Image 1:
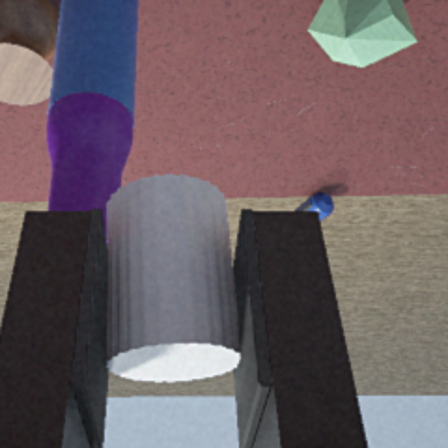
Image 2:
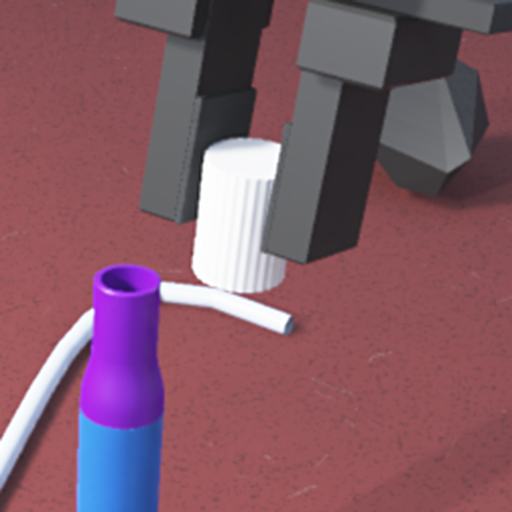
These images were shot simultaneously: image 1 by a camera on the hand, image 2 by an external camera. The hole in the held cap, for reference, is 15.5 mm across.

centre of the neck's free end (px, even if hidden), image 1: (80,253)
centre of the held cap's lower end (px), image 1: (166,208)
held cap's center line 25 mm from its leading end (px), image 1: (173,348)
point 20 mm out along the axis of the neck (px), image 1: (73,349)
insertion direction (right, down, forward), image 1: [0.00, -0.90, 0.44]
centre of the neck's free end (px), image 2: (127,279)
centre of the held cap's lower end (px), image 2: (238,270)
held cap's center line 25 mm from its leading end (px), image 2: (251,168)
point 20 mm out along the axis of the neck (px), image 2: (131,197)
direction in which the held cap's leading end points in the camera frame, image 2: [-0.05, 0.83, 0.55]
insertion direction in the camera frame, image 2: [-0.01, 0.85, 0.53]
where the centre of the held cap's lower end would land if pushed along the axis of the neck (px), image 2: (238,272)
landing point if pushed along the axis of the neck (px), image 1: (166,205)
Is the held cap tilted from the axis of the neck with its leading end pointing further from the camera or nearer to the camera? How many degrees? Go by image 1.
0°
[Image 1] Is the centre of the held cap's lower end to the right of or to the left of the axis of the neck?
right
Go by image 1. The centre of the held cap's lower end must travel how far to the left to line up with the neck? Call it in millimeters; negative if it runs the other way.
15
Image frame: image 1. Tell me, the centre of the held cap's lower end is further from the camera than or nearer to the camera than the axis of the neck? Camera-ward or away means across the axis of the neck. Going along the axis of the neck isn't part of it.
nearer
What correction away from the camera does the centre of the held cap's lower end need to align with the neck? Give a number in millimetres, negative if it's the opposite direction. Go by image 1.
20
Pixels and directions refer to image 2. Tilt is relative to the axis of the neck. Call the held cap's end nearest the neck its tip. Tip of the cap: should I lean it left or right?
Right.
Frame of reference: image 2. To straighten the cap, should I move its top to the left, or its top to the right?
Top to the left
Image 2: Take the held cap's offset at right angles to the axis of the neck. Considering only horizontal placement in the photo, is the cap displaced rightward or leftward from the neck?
It's displaced rightward.
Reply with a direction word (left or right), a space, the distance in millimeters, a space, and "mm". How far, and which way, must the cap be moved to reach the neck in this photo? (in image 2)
left 25 mm
